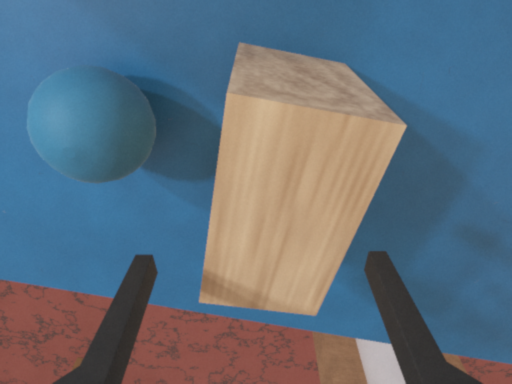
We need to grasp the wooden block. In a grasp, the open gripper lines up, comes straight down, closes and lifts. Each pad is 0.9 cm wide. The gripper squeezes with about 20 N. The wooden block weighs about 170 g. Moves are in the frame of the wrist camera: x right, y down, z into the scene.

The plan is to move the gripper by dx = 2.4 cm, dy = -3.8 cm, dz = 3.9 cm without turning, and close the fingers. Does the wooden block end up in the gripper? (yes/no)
no

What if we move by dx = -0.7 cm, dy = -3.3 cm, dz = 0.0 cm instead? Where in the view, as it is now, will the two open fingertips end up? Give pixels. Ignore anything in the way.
(133, 167) and (344, 163)

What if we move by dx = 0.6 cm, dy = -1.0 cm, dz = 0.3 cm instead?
(176, 234) and (380, 231)
